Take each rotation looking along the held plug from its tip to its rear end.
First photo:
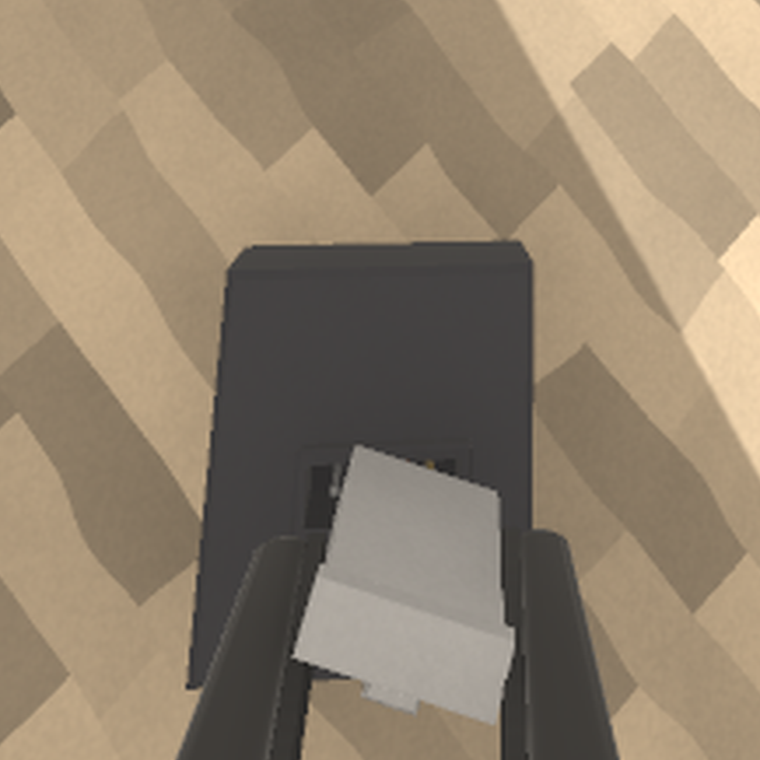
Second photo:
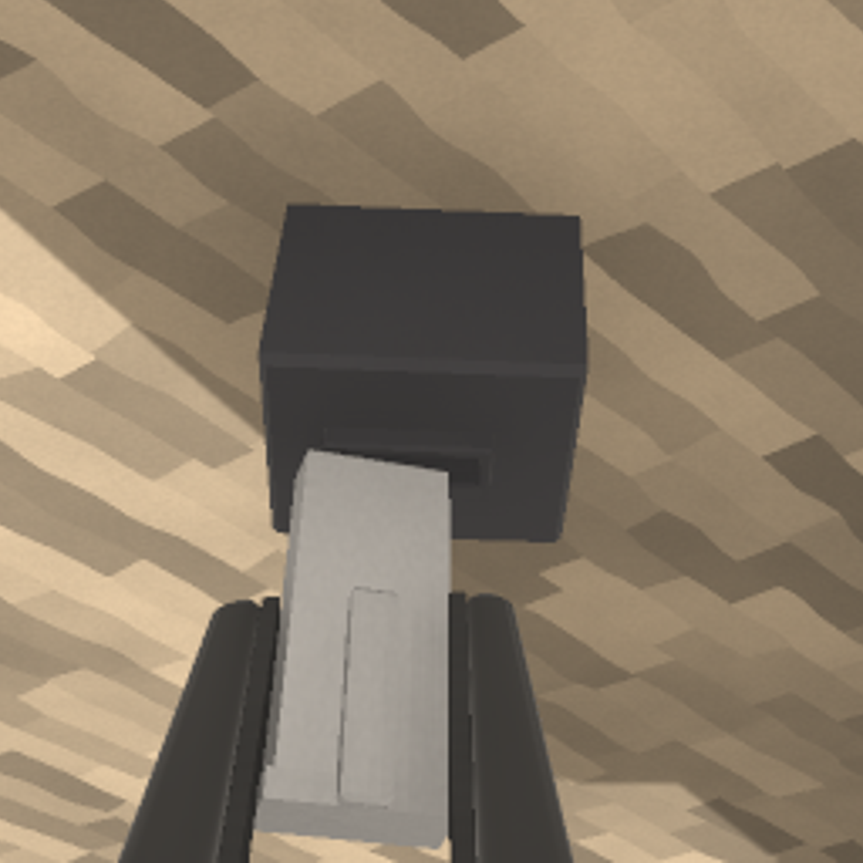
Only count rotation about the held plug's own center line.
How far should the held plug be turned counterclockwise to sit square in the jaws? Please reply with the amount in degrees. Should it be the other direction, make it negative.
-16

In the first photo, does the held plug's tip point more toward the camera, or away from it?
Away

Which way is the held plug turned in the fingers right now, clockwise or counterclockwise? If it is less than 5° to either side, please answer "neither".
Counterclockwise
